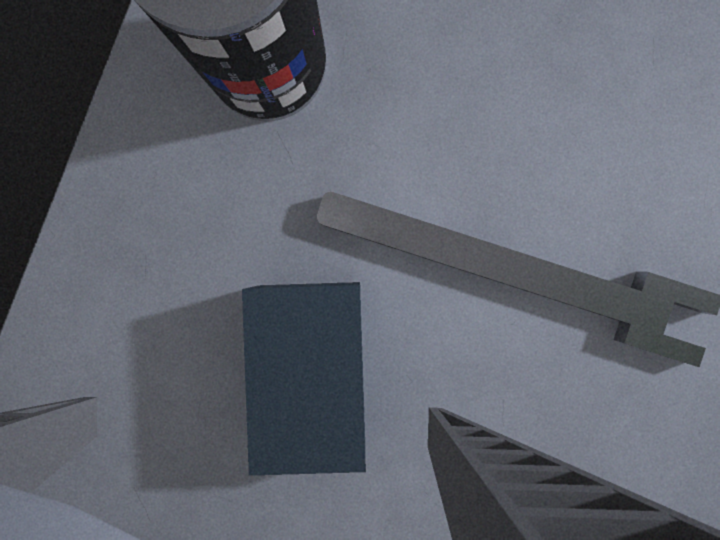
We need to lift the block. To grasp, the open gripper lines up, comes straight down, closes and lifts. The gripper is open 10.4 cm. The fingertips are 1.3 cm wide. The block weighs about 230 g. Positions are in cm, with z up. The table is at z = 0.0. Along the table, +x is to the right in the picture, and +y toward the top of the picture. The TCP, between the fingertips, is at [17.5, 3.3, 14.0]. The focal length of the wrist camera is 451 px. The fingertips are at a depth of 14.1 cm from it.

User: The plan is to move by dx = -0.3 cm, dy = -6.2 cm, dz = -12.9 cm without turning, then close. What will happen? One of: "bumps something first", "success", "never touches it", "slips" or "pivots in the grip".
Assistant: success

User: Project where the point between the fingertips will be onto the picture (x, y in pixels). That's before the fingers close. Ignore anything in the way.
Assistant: [305, 448]

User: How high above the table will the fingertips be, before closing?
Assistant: 1.1 cm

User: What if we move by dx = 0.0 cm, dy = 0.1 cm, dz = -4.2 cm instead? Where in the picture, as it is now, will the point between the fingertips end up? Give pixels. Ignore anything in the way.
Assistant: [285, 382]

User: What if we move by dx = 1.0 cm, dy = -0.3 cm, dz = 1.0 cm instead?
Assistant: [287, 444]

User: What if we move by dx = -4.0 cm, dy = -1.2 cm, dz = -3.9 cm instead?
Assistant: [183, 417]

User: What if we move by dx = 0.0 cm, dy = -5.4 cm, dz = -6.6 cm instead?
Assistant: [294, 486]
